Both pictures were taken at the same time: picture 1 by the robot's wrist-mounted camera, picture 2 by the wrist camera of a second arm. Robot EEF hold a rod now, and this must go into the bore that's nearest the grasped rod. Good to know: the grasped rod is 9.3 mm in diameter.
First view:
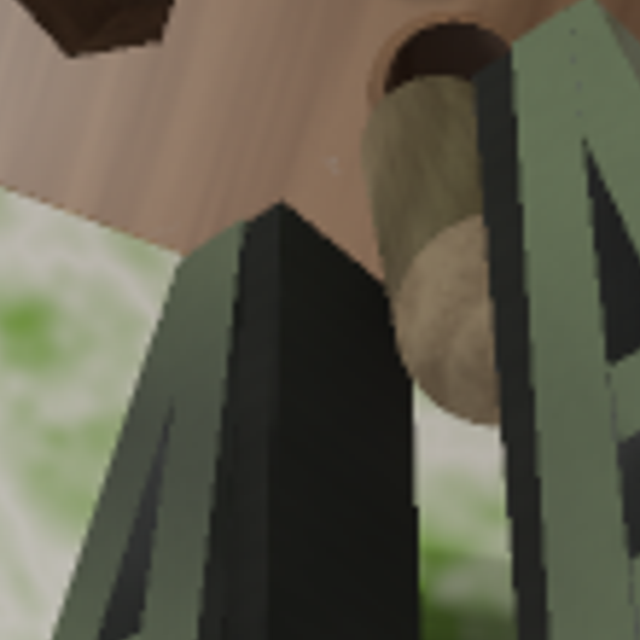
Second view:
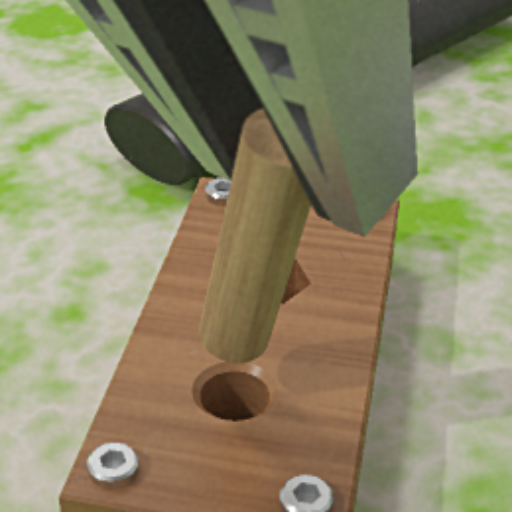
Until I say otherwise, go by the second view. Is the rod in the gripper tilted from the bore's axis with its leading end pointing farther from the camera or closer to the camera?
farther

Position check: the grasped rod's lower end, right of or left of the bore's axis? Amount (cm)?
left, 0.01 cm

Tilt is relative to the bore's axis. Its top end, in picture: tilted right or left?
right

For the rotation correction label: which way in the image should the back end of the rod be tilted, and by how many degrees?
Left, 9°
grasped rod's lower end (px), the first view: [437, 152]
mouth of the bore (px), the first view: [455, 97]
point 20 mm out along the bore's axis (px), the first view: [413, 209]
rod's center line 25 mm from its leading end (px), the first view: [480, 261]
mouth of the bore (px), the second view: [234, 390]
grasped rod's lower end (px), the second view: [234, 334]
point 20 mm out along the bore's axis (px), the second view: [235, 274]
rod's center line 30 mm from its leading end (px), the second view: [277, 168]
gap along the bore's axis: 1.02 cm
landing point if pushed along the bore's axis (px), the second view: [233, 390]
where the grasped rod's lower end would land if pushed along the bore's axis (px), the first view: [457, 99]
